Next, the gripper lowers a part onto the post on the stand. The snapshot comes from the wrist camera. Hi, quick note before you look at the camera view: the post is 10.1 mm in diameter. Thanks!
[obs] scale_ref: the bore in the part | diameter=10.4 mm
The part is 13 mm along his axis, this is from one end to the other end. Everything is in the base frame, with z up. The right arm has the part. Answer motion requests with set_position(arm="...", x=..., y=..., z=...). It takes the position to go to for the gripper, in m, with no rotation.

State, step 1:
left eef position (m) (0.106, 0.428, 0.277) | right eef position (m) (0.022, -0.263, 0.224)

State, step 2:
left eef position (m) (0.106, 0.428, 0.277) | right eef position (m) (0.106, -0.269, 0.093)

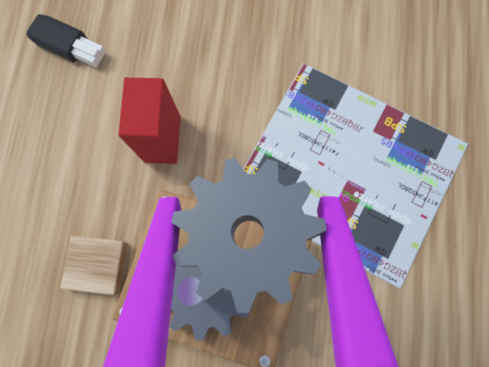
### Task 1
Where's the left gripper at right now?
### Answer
(0.106, 0.428, 0.277)
